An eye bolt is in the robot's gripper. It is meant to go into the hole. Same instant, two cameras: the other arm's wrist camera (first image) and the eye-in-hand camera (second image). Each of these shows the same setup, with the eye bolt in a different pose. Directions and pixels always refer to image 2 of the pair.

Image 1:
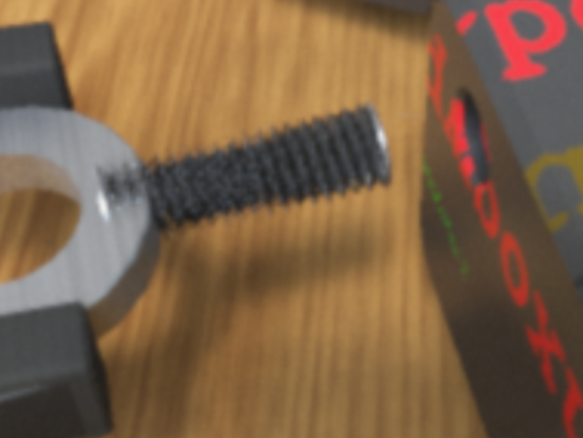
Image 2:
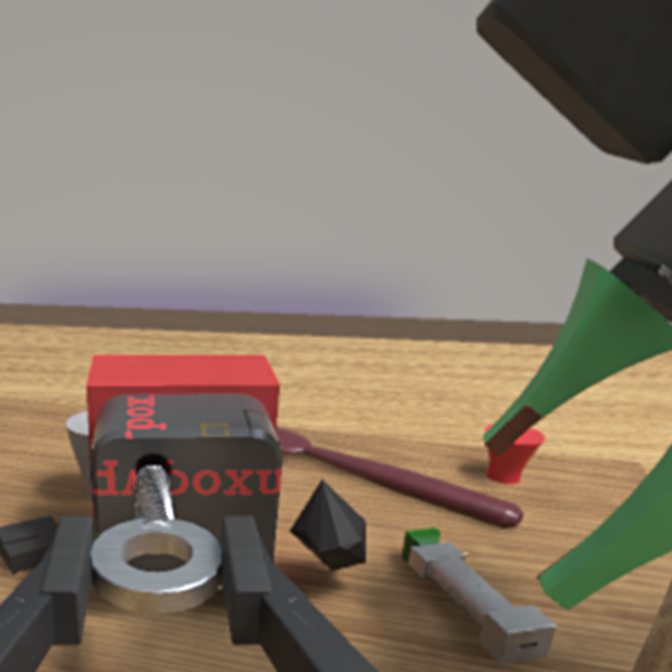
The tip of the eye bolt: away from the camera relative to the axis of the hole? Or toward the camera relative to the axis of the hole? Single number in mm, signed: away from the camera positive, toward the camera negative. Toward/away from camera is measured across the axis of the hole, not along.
-2.1

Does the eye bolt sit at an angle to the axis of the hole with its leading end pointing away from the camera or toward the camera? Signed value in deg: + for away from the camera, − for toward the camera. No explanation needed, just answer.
-3
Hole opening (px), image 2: (153,471)
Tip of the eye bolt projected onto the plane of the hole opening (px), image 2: (152,465)
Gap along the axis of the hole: 10.7 mm

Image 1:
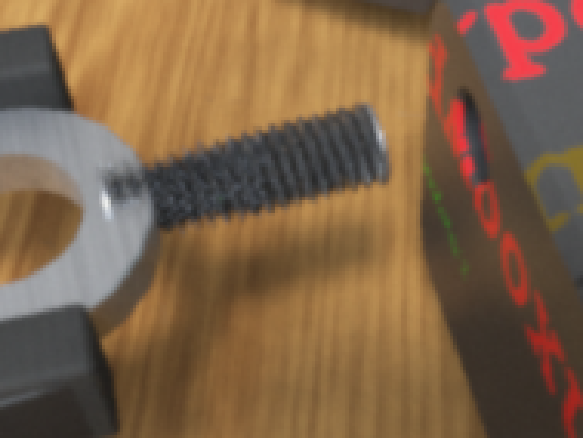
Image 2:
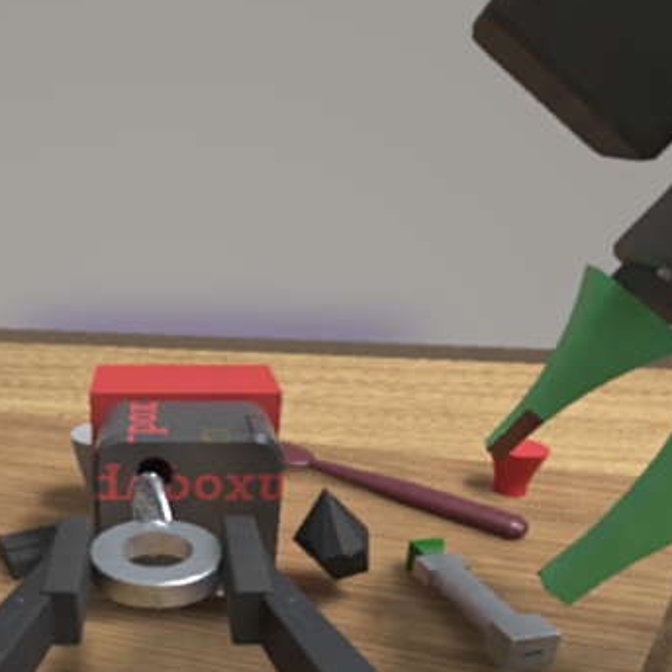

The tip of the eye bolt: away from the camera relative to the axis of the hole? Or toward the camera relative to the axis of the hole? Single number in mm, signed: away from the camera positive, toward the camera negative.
-0.6

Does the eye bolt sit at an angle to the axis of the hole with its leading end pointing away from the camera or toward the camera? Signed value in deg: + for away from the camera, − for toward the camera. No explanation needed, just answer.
0
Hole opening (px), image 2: (154,475)
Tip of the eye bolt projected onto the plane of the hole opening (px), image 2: (148,473)
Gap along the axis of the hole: 10.6 mm
